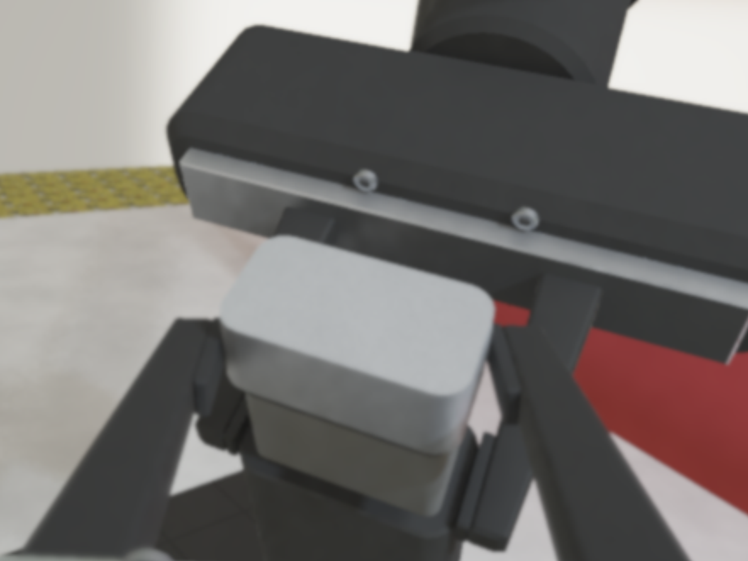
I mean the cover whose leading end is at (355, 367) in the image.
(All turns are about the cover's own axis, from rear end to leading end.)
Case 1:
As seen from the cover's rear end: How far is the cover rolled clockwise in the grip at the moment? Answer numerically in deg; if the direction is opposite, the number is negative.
20
